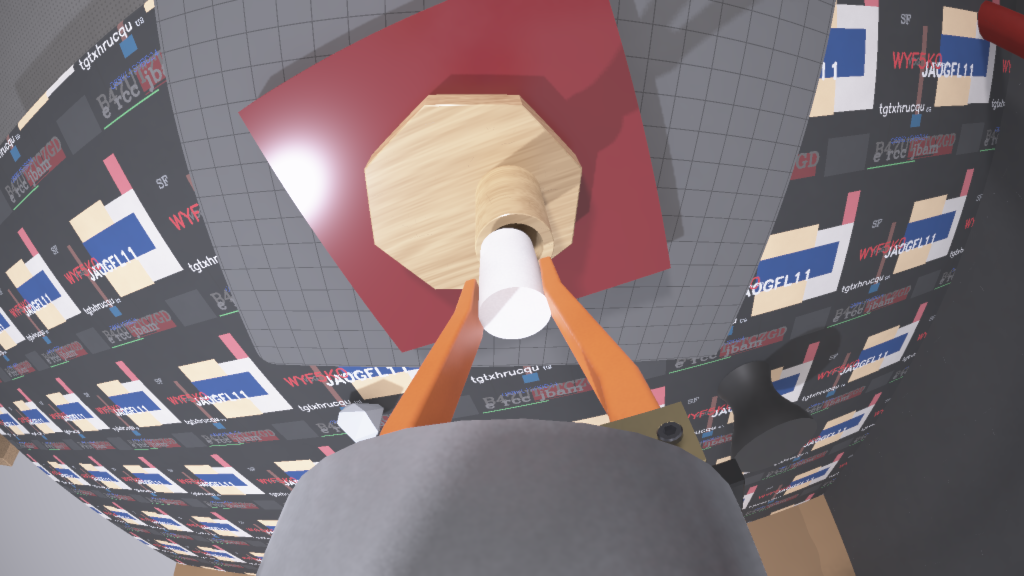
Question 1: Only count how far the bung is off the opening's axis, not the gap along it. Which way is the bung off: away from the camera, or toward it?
toward

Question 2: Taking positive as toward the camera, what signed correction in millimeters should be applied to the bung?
-4.2 mm

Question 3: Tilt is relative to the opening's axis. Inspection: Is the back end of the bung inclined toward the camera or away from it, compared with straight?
The back end is inclined 2° away from the camera.

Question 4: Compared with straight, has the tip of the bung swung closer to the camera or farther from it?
closer

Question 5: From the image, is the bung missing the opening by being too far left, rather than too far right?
Yes
